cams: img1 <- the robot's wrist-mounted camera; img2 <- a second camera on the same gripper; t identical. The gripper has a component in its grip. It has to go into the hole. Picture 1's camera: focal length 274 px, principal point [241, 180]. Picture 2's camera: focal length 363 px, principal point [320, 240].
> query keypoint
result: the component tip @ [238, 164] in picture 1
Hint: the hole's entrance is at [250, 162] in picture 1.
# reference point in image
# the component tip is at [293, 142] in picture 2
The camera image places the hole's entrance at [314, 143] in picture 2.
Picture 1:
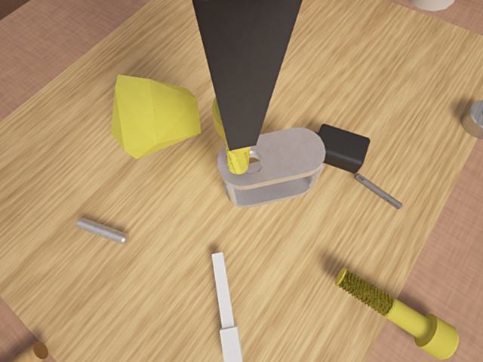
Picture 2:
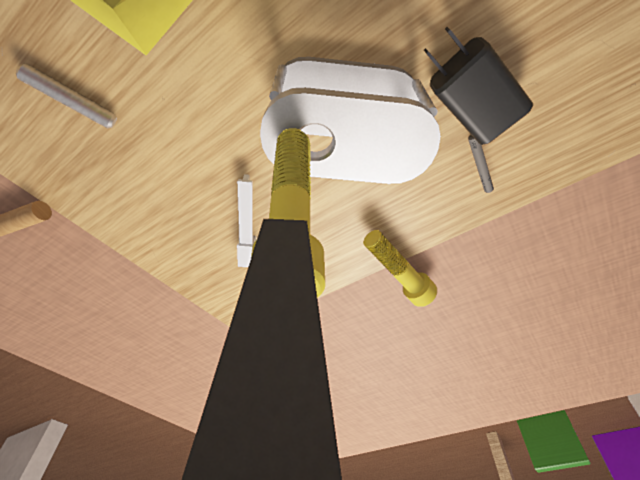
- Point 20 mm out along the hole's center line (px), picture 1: [250, 149]
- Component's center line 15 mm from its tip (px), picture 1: [238, 157]
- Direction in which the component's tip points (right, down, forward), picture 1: [-0.01, 0.29, 0.96]
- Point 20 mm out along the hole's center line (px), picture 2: [313, 165]
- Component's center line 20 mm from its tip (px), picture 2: [292, 169]
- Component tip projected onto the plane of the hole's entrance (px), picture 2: [293, 141]
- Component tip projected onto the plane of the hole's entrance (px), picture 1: [238, 165]
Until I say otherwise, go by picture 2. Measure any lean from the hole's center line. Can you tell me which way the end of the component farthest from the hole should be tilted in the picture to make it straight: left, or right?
Left
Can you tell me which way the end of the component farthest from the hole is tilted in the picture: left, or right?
Right
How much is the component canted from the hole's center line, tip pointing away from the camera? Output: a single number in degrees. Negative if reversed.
-7
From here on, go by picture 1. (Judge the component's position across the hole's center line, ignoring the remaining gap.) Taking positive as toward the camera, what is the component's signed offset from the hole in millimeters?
+1 mm
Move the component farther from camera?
Yes
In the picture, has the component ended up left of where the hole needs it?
Yes
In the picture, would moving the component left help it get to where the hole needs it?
No
